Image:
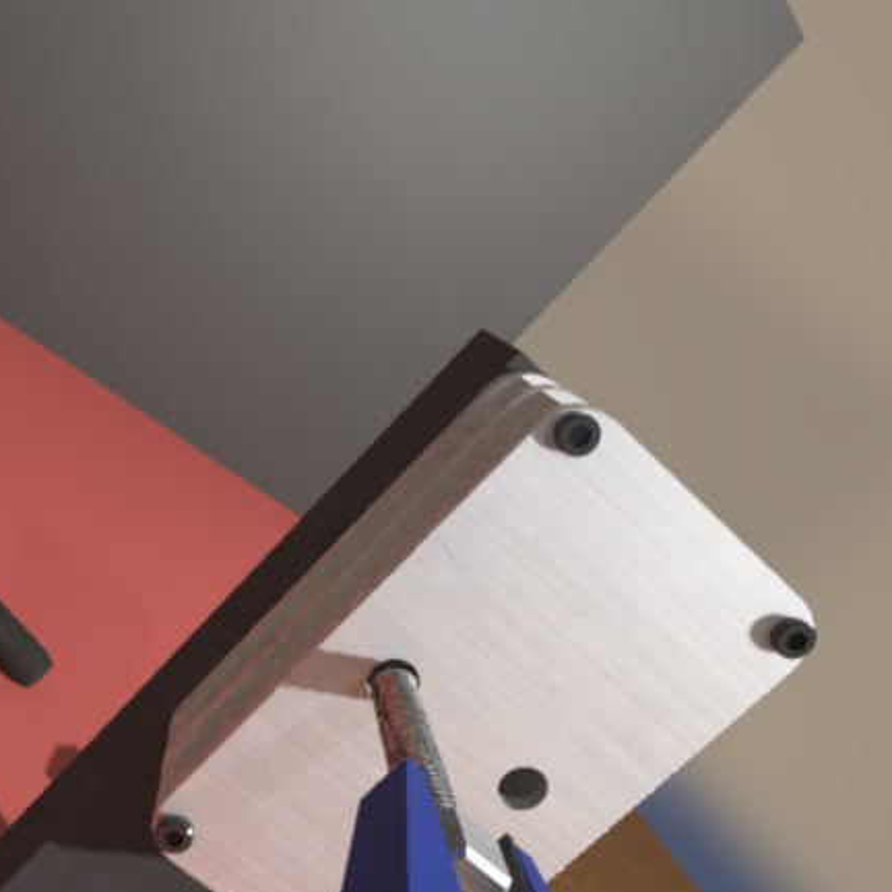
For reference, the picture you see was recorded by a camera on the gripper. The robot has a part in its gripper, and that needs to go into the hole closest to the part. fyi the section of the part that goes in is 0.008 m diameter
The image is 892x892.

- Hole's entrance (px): (393, 682)
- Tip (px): (394, 689)
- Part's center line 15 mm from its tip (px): (407, 739)
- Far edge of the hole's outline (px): (399, 705)
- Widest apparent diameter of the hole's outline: 53 px
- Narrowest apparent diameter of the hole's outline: 47 px
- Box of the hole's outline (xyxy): [366, 658, 419, 706]
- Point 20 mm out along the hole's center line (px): (411, 751)
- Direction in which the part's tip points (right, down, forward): [-0.01, -0.28, 0.96]
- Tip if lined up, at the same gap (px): (394, 688)
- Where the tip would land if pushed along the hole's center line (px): (392, 683)
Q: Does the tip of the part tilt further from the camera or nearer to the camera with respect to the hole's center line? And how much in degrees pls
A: 0°
